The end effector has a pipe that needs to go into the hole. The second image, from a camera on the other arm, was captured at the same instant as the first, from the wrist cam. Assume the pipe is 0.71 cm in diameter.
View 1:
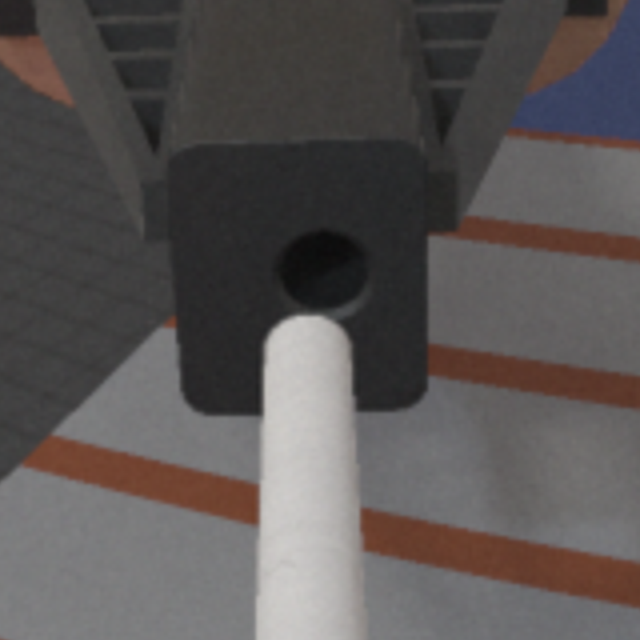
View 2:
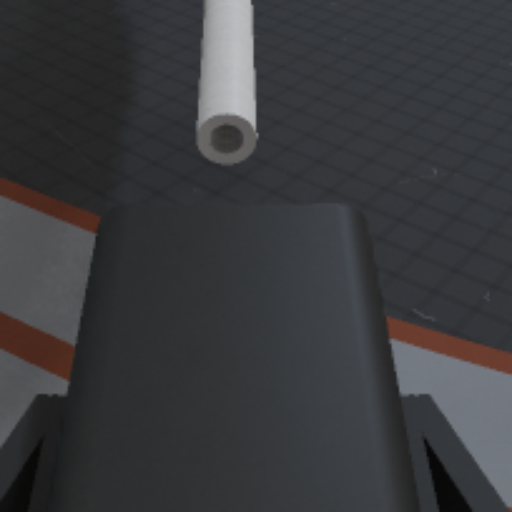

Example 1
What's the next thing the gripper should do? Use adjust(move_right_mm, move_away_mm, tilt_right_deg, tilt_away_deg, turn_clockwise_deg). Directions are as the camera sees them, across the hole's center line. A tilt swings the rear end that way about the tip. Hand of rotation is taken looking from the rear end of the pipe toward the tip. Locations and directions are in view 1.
adjust(1.6, 5.9, 0, 0, 0)
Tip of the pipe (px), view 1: [307, 352]
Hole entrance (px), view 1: [324, 275]
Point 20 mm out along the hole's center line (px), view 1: [327, 379]
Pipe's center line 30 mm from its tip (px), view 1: [310, 571]
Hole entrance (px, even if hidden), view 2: [209, 320]
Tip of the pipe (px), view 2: [226, 139]
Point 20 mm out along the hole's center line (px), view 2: [212, 205]
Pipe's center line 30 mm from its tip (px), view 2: [227, 28]
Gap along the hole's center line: 0.025 m
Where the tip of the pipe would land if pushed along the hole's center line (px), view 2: [225, 276]
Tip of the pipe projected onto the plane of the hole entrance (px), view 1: [306, 222]
